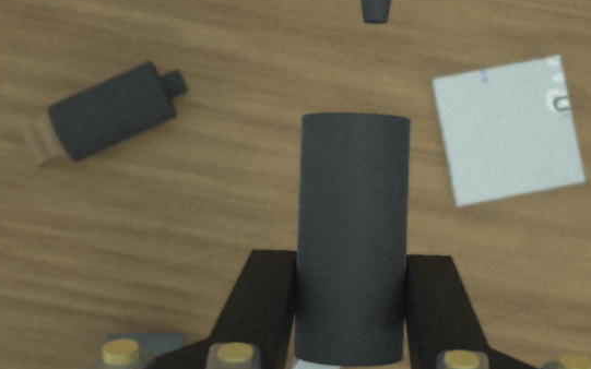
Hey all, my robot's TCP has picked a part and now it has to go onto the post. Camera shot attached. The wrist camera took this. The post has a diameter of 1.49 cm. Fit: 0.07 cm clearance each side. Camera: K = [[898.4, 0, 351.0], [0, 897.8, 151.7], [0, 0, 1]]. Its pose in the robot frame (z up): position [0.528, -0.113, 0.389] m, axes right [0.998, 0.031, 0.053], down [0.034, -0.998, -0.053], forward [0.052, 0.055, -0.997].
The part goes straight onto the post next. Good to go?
No. Shift the part 2.9 mm to the right and 1.8 mm further from the camera. Then guide it straight on.
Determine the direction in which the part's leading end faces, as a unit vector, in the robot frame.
[0.00, 1.00, 0.02]
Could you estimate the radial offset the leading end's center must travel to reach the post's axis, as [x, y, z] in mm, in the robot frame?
[3.0, 0.0, -1.6]
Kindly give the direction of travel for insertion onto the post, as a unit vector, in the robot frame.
[0.00, 1.00, 0.02]
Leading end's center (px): (356, 117)
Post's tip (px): (375, 21)
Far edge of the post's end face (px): (375, 24)
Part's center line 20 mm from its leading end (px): (352, 228)
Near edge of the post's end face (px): (375, 19)
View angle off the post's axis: 80 deg
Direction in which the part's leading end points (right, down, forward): [0.03, -1.00, 0.04]
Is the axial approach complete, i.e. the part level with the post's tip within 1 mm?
No
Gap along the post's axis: 17.7 mm
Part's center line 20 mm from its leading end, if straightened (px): (352, 228)
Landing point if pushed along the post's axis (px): (359, 19)
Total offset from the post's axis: 3.4 mm
